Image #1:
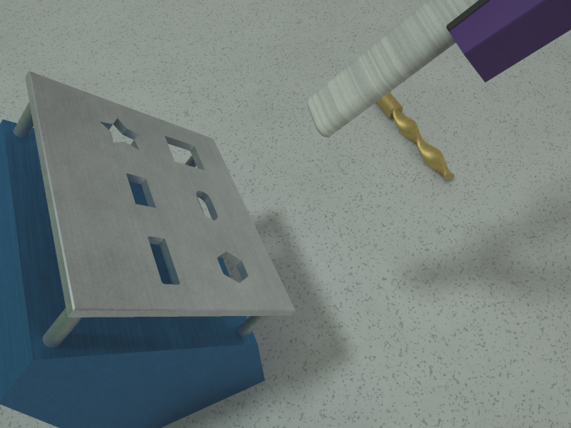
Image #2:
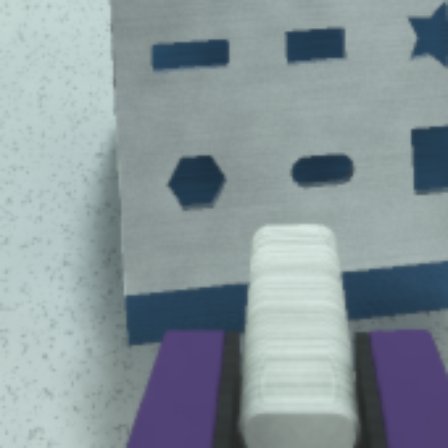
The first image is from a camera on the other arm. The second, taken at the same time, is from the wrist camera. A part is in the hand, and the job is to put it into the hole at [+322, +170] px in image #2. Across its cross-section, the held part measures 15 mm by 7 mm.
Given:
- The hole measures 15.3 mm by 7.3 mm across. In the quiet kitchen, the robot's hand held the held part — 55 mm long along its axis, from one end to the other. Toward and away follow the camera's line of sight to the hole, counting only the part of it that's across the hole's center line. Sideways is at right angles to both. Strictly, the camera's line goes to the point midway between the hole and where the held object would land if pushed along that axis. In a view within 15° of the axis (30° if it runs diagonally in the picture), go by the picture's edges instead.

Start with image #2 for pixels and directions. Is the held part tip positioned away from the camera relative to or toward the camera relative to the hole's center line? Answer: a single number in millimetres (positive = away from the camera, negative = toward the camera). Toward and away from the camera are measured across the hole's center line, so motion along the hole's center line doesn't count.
-14

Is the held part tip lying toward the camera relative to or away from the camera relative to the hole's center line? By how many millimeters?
Toward, 14 mm

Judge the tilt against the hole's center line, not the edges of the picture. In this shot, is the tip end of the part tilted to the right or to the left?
It's tilted to the right.
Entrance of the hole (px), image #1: (206, 205)
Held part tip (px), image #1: (316, 119)
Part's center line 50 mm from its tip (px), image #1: (464, 3)
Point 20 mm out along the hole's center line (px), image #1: (237, 171)
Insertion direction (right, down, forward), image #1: [-0.64, 0.63, 0.43]
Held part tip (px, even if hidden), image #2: (294, 243)
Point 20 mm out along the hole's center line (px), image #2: (342, 199)
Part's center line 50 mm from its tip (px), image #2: (298, 410)
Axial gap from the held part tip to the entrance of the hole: 59 mm
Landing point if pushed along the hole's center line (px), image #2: (248, 147)
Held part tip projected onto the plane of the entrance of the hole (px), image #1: (206, 237)

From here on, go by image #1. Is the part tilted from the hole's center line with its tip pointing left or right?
Left

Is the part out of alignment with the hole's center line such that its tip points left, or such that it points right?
Left
